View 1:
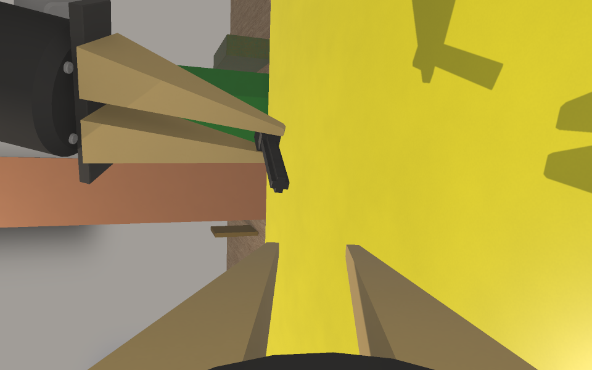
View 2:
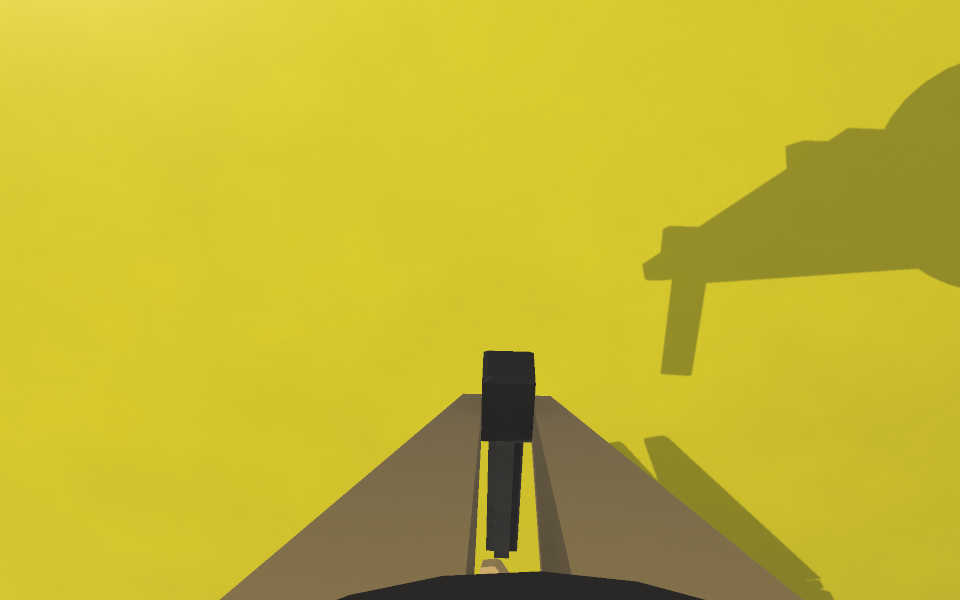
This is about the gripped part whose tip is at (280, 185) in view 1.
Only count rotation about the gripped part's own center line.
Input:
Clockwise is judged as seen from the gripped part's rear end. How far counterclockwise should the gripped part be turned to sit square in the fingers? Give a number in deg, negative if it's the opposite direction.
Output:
0.0
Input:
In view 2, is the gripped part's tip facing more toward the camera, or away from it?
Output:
Away
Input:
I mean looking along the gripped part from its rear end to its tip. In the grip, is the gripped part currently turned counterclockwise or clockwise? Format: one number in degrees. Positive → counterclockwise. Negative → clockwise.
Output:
0.0
